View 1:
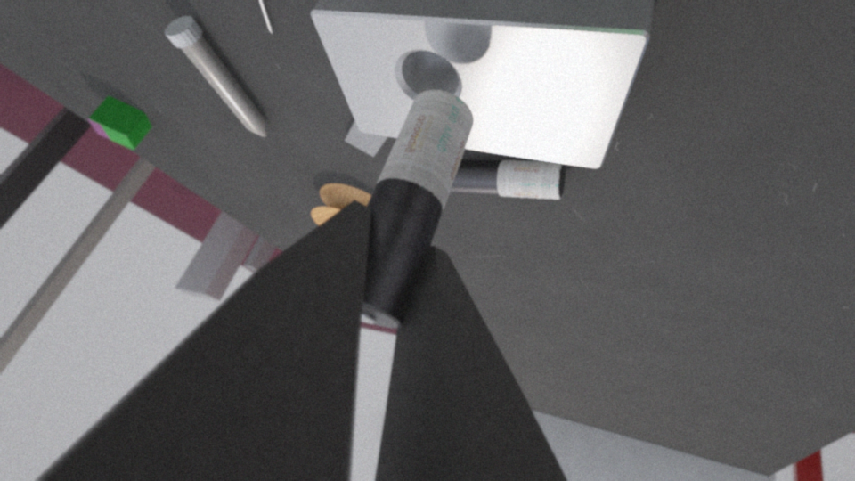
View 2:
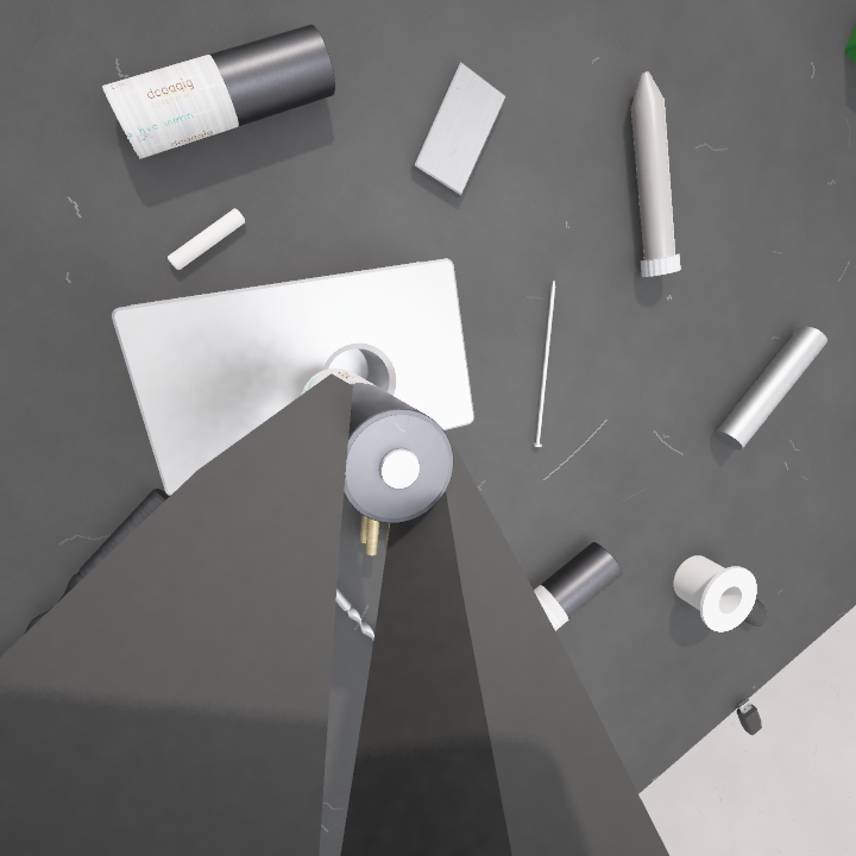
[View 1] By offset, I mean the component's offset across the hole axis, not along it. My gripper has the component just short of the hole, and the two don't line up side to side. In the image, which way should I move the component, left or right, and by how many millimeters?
Left, 9.2 mm
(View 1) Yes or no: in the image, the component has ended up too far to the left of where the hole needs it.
No
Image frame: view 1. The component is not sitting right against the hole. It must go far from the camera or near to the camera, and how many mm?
Far from the camera, by 6.6 mm.
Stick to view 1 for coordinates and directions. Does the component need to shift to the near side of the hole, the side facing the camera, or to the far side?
far
